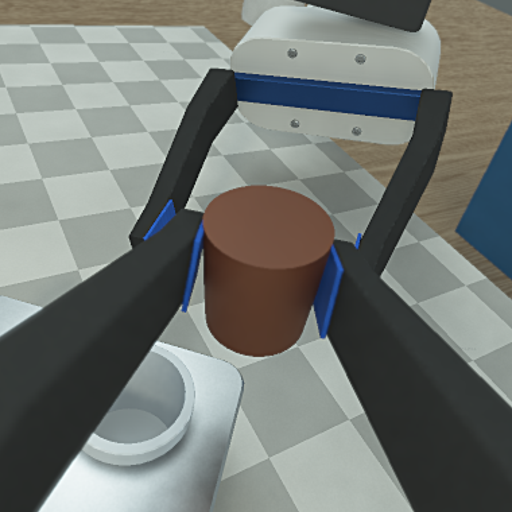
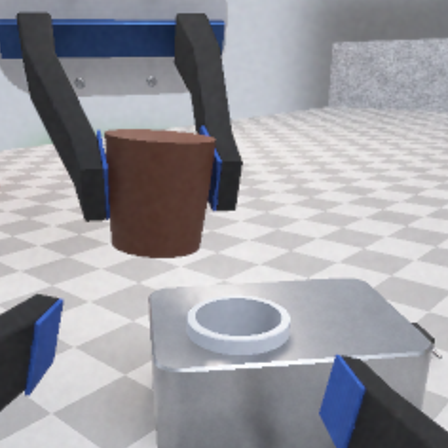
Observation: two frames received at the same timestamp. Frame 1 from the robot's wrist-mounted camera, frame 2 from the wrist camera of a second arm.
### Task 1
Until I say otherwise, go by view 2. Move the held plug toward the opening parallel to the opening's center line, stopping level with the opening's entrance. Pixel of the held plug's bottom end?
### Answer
(160, 336)
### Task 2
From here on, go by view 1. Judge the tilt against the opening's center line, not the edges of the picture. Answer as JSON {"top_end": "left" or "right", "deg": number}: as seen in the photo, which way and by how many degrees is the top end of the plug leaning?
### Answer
{"top_end": "left", "deg": 5}
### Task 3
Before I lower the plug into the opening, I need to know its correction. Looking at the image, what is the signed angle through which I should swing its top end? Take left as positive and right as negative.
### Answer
-5°
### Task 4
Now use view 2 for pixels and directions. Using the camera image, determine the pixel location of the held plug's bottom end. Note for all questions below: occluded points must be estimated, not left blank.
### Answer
(156, 244)
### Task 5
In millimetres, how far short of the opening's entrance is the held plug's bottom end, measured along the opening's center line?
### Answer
32 mm
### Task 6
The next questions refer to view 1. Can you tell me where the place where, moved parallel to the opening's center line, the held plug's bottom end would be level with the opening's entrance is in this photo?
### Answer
(235, 386)
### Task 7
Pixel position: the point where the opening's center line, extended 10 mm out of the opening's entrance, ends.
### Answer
(134, 371)
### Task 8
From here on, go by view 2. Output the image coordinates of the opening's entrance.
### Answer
(238, 315)
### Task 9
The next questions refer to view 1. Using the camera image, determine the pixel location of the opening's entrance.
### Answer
(132, 392)
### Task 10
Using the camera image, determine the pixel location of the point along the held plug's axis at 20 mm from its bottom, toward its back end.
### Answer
(263, 261)
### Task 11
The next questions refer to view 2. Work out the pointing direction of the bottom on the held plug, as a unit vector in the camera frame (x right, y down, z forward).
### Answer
[-0.07, 0.93, 0.36]
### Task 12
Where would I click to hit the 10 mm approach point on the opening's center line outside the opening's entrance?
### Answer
(238, 289)
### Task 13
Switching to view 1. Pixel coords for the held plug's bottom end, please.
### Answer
(255, 315)
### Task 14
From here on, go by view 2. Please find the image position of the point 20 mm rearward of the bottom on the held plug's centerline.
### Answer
(158, 178)
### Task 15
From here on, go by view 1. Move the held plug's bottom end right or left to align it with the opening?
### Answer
Left
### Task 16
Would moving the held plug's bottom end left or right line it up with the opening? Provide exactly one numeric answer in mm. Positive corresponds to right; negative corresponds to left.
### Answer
-30
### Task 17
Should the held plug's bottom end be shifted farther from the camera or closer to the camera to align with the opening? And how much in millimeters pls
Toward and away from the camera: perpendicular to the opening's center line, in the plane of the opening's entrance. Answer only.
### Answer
8 mm closer
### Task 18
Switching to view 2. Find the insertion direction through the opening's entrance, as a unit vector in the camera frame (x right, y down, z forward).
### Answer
[0.01, 0.92, 0.39]
